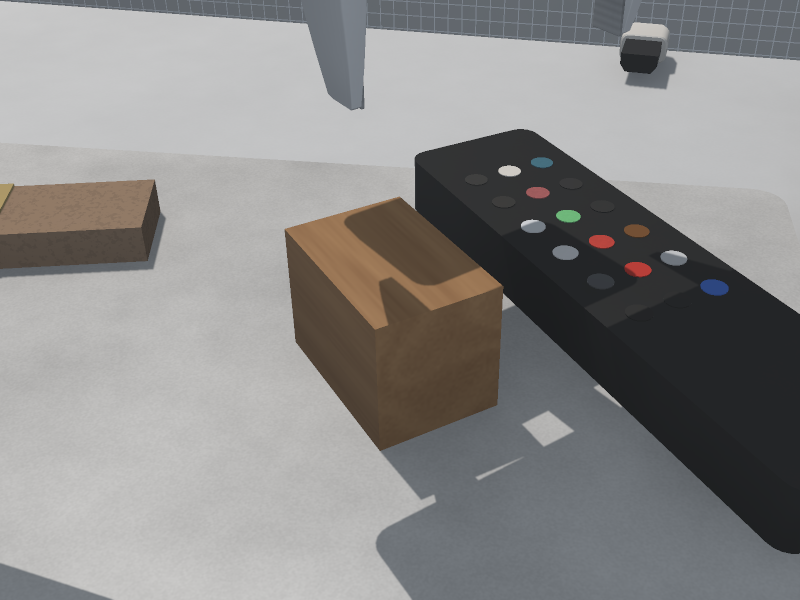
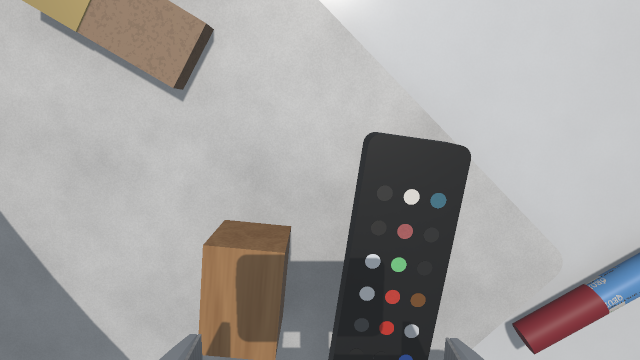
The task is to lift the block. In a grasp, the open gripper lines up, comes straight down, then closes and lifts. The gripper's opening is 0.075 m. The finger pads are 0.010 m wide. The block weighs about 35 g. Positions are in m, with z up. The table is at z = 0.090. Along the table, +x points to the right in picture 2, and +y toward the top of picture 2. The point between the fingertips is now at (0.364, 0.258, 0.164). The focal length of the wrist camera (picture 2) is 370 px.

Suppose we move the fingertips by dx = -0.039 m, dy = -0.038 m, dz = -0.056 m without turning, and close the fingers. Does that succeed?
No

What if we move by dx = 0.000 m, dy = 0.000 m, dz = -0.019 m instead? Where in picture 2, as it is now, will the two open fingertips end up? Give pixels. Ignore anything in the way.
(218, 314) and (426, 317)
